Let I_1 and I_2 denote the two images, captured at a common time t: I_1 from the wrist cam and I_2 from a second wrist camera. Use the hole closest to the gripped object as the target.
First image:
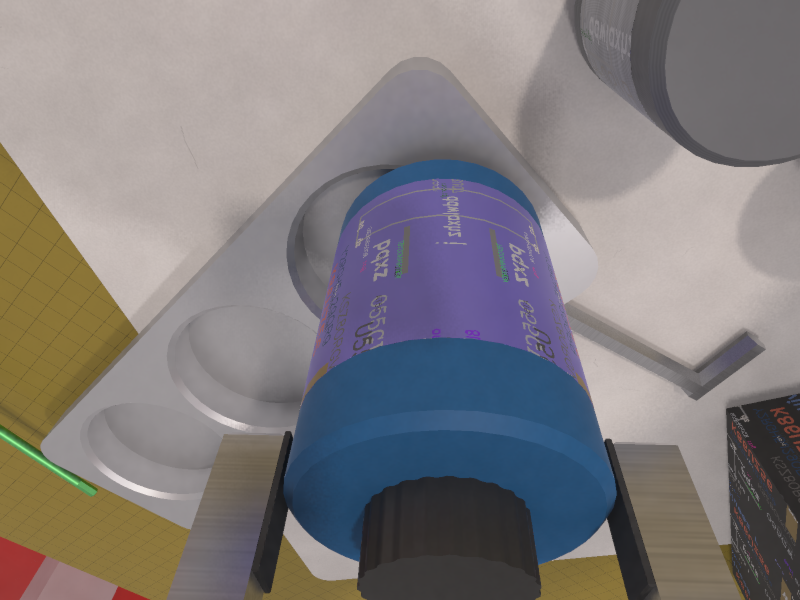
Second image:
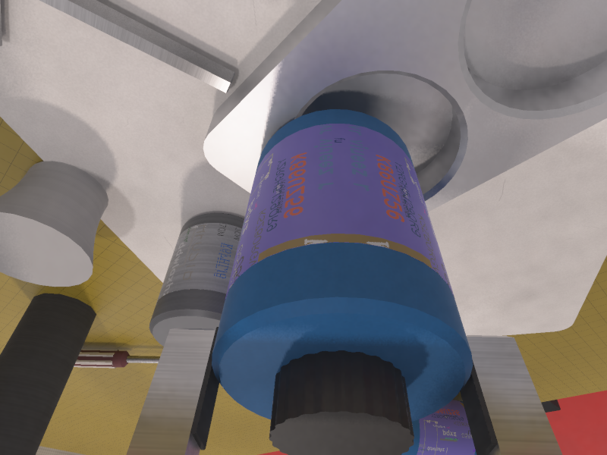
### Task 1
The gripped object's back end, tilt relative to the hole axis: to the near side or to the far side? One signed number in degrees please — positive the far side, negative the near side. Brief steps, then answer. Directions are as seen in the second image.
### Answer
If it were straight, the gripped object would be seen about 41° from end-on
It's seen about 35° from end-on
Its back end leans 41 - 35 = 6° to the near side, so its leading end points to the far side
Final answer: -6
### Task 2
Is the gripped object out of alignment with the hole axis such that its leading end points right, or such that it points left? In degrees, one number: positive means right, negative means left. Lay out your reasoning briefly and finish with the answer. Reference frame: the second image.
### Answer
Leading end at [333, 179]
50 mm back along its center line: [336, 279]
If it were straight, that would be at [335, 291]
The difference has a component of 2.7 px right
At about 3.43 px/mm, that's 2.7 / 3.43 = 0.8 mm
Its back end leans asin(0.8 / 50) = 1° that way, so its leading end points left
Final answer: -1
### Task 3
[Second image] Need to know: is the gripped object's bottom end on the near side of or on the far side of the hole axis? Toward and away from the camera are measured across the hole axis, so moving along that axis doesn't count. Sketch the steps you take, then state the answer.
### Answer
The second image: leading end at [333, 179], hole at [373, 156]
The first image: leading end at [439, 248], hole at [391, 266]
Let g be the gap along the axis, d the offset away from the second image's camera, and s the offset to the right in the second image
s ≈ -15.5 mm
In the second image it looks 6.2 mm out along the axis: 0.62 g + 0.78 d + 0.07 s = 6.2
In the first image it looks -7.0 mm out along the axis: 0.53 g - 0.82 d + 0.2 s = -7.0
Solving: g = 3.2 mm, d = 6.8 mm
Final answer: far side
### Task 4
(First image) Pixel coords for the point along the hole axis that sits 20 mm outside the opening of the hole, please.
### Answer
[387, 304]
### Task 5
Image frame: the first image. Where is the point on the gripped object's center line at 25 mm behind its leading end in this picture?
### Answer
[440, 305]
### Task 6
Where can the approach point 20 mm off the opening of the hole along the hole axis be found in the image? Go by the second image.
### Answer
[378, 193]
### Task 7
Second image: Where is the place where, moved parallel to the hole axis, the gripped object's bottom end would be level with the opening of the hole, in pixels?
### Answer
[333, 173]
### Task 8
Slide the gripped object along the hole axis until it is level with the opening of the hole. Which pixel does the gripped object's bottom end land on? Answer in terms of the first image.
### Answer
[439, 242]
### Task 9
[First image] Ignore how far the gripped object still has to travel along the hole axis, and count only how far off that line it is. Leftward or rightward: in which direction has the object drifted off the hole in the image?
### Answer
Rightward
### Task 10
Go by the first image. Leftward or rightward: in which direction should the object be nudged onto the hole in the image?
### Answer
Leftward
